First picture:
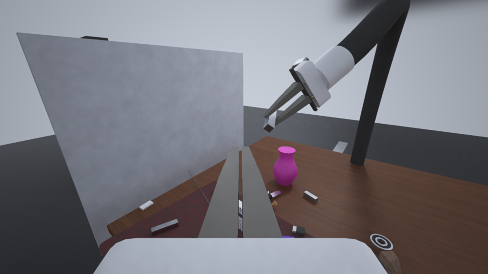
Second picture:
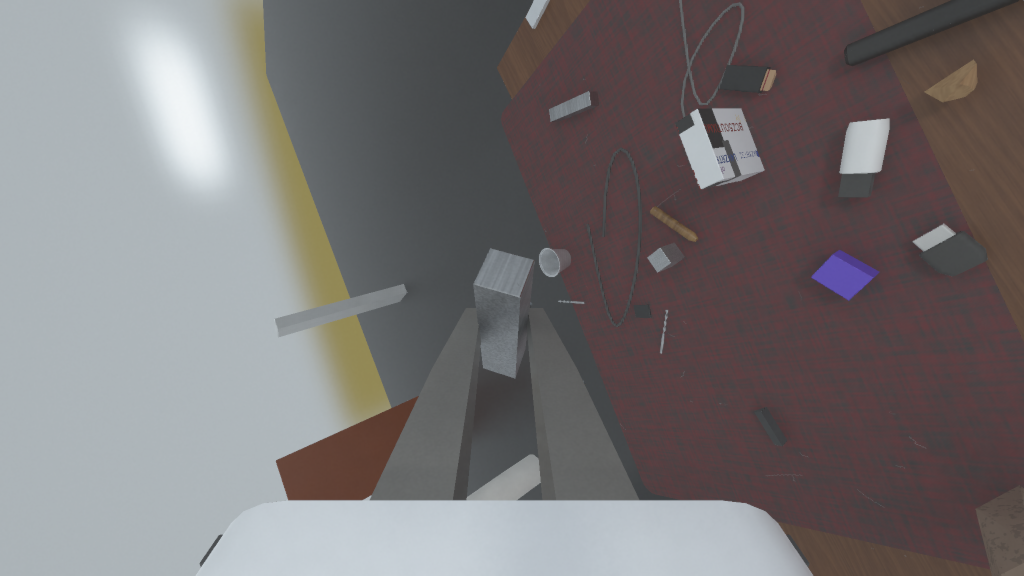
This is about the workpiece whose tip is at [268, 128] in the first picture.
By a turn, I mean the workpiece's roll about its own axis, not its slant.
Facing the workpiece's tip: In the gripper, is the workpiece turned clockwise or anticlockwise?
anticlockwise

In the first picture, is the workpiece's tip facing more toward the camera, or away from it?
toward

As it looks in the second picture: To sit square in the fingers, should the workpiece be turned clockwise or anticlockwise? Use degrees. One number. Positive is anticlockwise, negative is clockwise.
19

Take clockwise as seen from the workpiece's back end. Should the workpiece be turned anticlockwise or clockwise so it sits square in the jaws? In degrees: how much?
anticlockwise, 19°

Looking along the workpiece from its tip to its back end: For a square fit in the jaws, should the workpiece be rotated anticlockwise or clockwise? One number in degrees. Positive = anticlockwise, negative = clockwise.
-19
